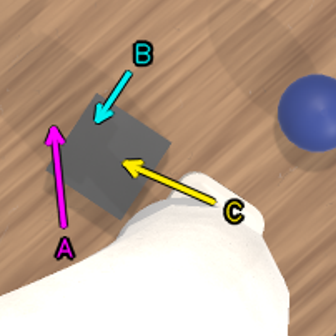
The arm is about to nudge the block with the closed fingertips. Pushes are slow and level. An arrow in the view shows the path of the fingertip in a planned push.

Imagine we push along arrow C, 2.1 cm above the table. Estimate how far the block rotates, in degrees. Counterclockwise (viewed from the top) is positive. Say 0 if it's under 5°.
0
